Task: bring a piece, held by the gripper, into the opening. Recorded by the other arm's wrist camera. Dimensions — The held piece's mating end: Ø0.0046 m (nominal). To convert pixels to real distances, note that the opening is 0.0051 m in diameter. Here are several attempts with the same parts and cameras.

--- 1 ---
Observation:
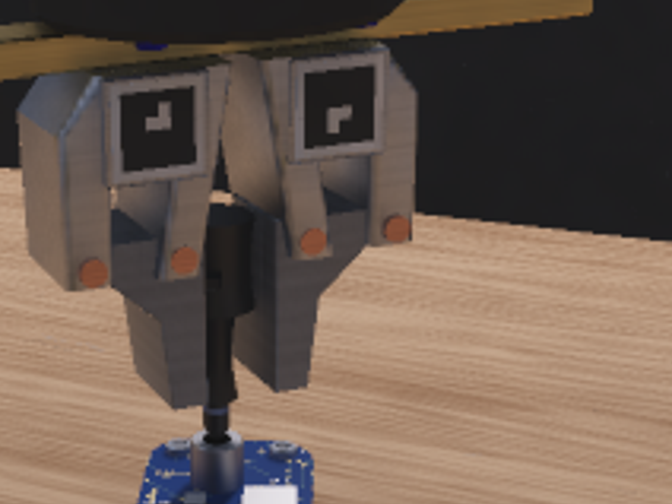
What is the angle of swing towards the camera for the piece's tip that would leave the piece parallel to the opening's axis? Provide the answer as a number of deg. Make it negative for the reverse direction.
0
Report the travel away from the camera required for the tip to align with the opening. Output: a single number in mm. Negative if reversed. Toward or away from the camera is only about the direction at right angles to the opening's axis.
0.0

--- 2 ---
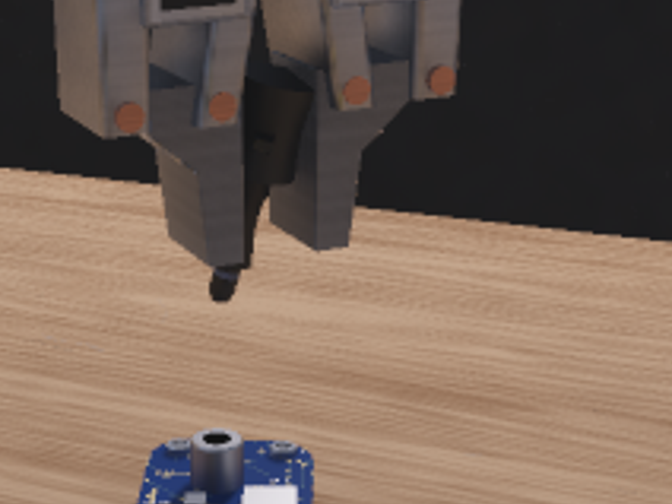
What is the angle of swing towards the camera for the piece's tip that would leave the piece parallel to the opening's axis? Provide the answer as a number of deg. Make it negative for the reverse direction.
4
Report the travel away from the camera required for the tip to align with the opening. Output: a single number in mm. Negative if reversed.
-3.1

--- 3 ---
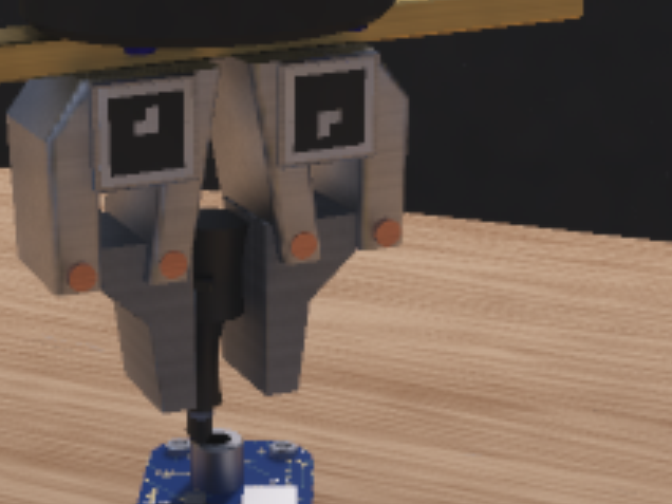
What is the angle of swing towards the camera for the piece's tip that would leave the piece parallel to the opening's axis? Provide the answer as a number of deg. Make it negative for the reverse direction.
-1
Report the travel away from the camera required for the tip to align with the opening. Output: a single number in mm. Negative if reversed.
1.1

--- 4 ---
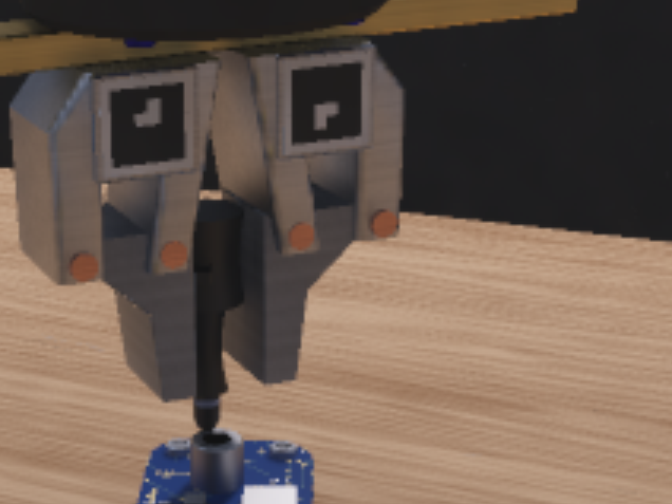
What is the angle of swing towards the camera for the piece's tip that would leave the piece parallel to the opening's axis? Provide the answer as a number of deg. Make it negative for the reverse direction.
0
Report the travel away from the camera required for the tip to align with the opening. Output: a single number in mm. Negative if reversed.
-3.7

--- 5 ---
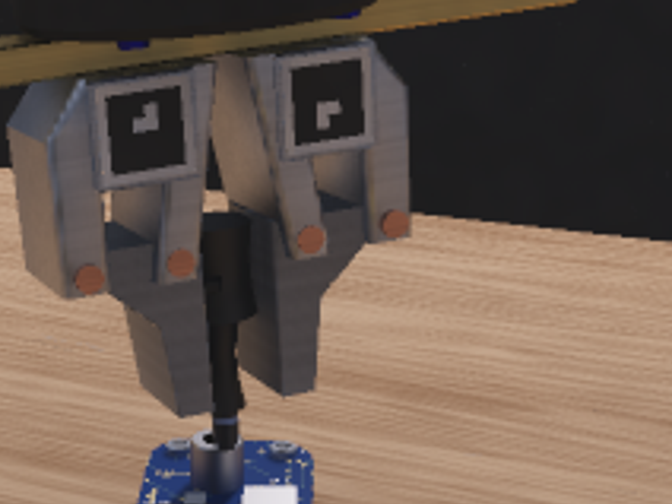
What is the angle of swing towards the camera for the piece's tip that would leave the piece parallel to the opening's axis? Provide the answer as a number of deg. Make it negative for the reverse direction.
-3
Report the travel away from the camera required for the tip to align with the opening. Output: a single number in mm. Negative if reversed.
3.9

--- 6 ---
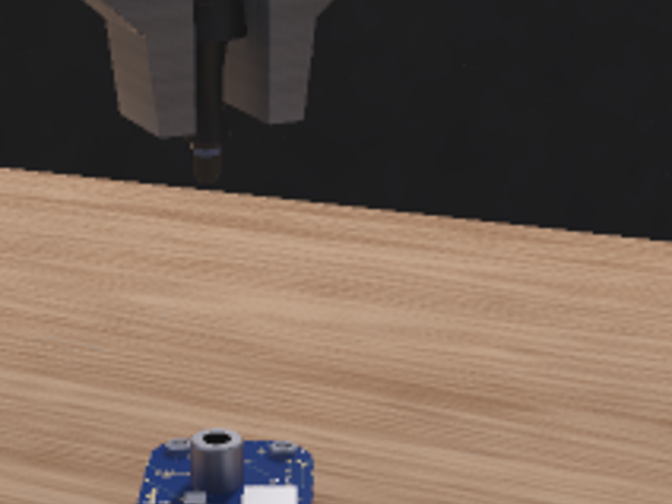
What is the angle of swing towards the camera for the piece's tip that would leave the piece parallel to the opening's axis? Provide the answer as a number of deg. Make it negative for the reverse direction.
0
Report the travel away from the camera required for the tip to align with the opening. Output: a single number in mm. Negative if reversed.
-0.3

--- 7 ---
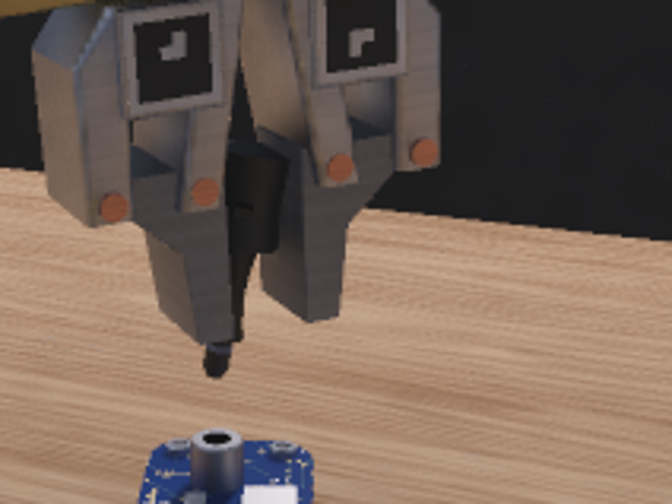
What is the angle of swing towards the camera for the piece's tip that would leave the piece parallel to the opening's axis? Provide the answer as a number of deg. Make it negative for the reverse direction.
-3
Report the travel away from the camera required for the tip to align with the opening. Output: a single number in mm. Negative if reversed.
-1.1

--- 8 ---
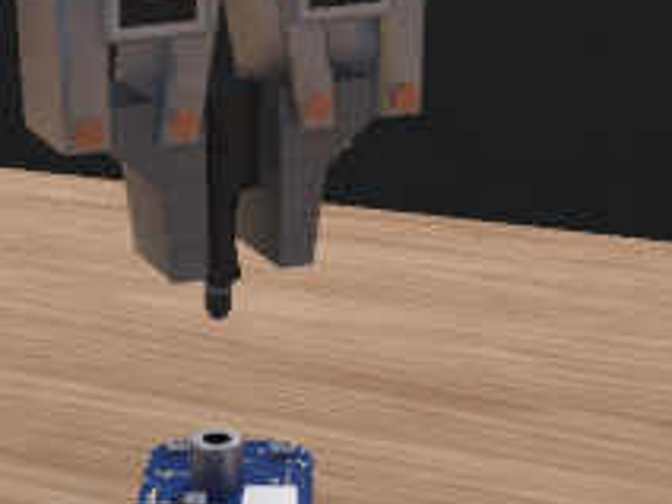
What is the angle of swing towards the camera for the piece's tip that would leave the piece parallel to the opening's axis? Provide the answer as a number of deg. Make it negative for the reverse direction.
3
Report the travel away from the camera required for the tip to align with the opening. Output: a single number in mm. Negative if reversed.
-1.5
